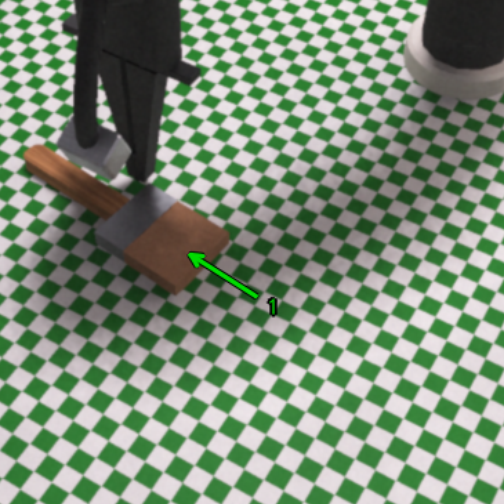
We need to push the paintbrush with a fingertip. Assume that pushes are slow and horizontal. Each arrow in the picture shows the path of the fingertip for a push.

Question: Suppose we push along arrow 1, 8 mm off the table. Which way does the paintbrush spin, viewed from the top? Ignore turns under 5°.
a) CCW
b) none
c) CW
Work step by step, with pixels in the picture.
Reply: The push goes from (255, 296) to (190, 254).
In the picture, it goes mostly left.
The center of mass is at (131, 218).
The push's line passes through the center of mass.
Pushing left, through the center of mass, slides it with almost no turn.
Answer: b
